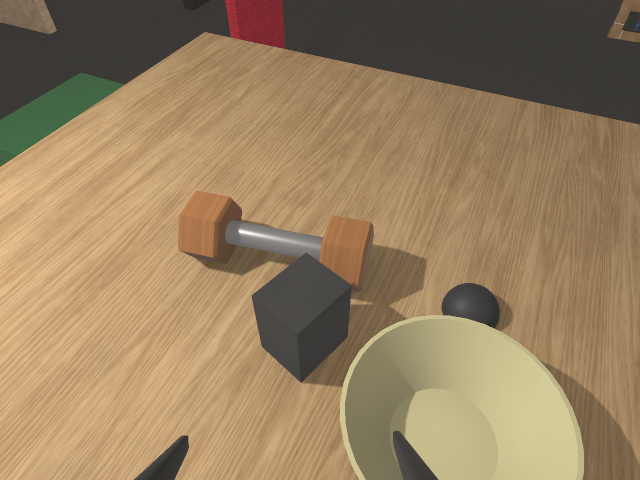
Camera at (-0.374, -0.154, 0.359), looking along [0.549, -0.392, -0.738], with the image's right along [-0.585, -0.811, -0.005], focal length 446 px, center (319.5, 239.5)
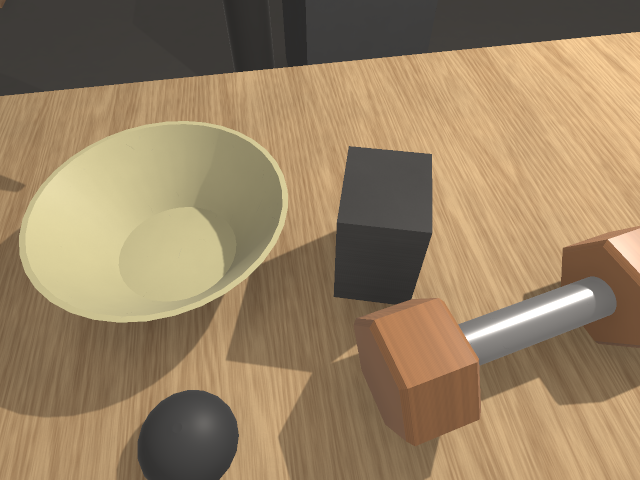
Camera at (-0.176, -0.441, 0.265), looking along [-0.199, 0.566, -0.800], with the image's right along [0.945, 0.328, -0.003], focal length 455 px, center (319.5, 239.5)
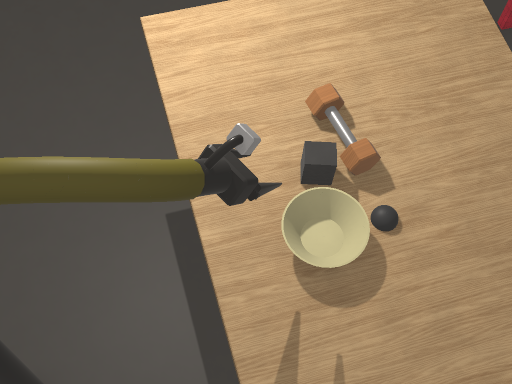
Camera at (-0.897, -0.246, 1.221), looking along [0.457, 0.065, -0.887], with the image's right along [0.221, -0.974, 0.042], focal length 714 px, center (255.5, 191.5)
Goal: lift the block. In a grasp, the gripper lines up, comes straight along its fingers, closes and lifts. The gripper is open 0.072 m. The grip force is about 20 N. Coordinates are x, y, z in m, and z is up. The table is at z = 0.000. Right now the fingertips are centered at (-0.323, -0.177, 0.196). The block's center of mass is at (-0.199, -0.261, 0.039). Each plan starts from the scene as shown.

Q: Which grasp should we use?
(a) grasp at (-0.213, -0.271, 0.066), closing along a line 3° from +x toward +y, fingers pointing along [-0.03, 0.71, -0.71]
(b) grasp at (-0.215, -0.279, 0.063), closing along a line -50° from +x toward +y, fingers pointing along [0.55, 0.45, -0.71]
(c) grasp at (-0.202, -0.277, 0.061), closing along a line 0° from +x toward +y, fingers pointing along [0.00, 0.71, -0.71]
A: (c)

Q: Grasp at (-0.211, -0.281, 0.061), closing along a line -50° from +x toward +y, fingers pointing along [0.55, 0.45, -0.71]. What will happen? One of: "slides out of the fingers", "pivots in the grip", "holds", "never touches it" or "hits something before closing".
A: slides out of the fingers

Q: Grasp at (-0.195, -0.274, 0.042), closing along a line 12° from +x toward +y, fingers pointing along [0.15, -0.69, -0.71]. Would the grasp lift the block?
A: Yes.

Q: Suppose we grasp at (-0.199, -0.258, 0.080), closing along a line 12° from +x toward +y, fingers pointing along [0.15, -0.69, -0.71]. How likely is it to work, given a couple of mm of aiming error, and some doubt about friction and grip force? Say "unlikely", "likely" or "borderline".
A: unlikely

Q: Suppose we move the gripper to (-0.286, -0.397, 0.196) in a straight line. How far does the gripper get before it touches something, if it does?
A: All the way

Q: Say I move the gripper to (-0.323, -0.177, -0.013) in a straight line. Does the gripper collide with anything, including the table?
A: Yes.
